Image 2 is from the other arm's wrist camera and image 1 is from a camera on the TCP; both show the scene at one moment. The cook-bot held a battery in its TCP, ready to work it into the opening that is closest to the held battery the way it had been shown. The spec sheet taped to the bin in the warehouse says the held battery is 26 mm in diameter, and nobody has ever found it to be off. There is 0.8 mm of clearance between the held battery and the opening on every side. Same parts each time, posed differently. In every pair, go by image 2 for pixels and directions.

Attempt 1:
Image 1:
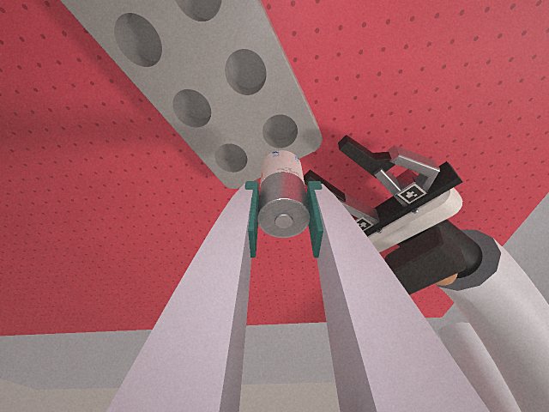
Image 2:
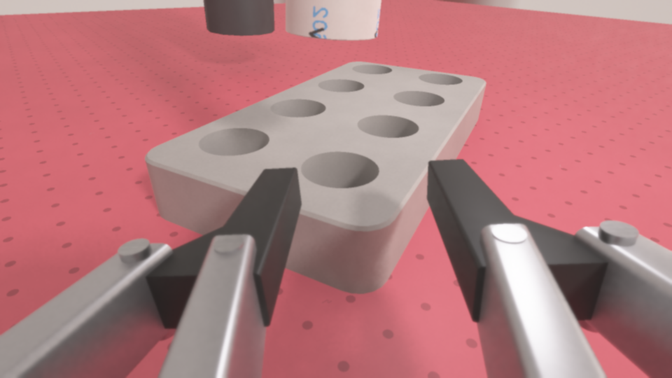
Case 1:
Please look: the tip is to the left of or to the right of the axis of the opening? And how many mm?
4 mm left
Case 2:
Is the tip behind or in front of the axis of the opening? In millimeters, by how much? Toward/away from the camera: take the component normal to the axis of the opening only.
3 mm in front
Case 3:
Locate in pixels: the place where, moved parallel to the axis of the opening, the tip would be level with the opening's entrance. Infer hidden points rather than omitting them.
[329, 171]

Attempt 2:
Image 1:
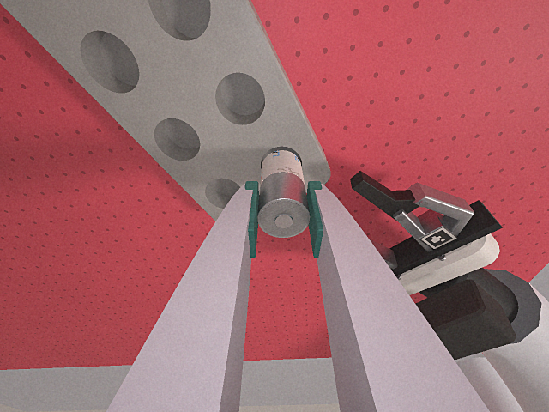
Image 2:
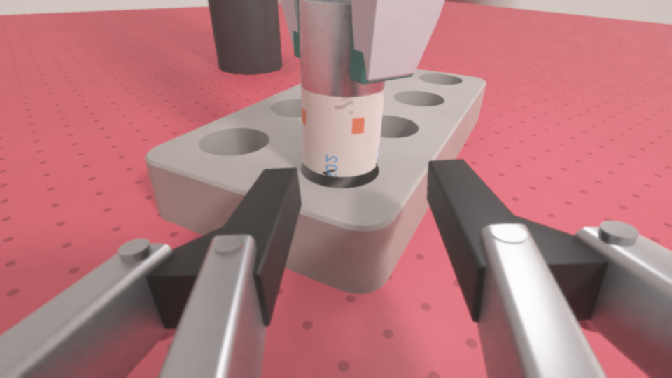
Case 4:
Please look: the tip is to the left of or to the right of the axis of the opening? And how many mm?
0 mm
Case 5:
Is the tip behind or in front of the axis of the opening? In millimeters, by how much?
0 mm
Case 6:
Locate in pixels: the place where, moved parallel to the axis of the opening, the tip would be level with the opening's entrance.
[340, 168]

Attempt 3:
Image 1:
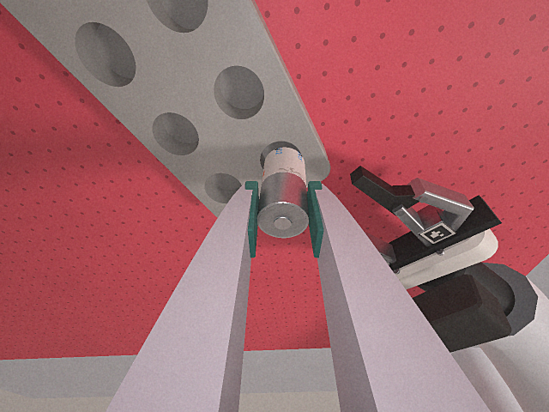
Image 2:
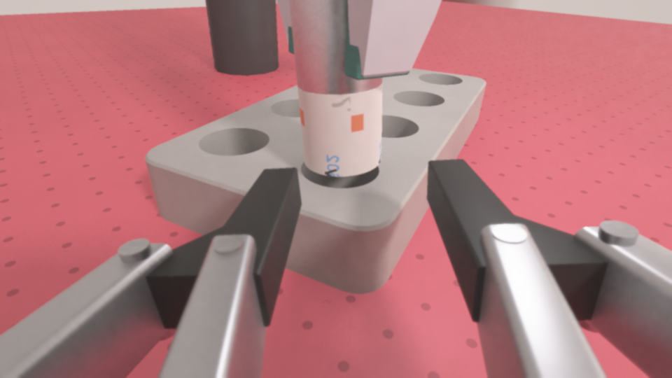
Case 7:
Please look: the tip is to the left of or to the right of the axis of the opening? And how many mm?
1 mm right
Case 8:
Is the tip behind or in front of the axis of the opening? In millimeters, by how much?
2 mm in front
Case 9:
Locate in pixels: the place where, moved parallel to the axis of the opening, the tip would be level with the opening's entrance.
[342, 171]

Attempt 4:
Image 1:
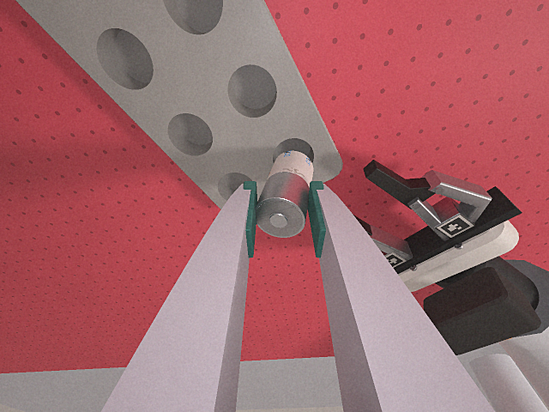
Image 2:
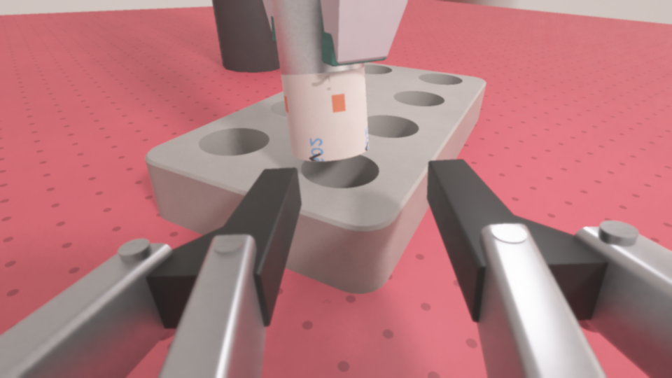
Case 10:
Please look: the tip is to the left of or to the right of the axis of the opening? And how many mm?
4 mm left
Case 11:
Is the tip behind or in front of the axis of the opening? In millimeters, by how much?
2 mm in front
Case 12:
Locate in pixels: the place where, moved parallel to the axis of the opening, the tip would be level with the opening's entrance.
[329, 170]

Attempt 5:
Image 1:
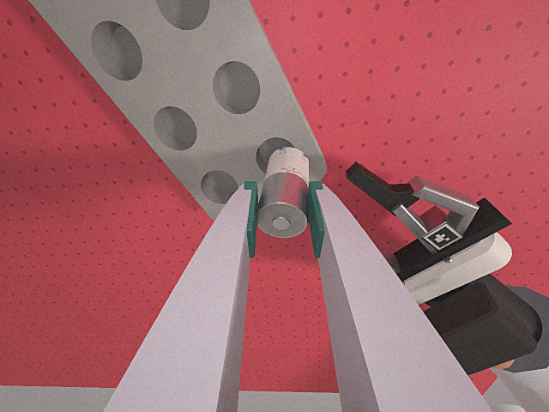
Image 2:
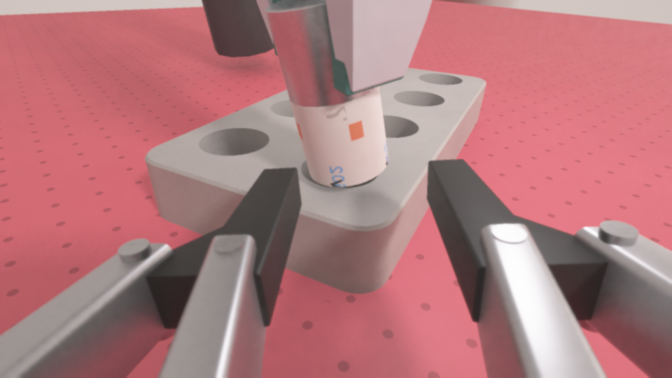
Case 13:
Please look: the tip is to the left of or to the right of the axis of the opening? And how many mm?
3 mm right
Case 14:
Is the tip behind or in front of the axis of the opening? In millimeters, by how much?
8 mm in front
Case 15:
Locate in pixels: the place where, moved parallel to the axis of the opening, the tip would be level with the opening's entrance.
[348, 179]
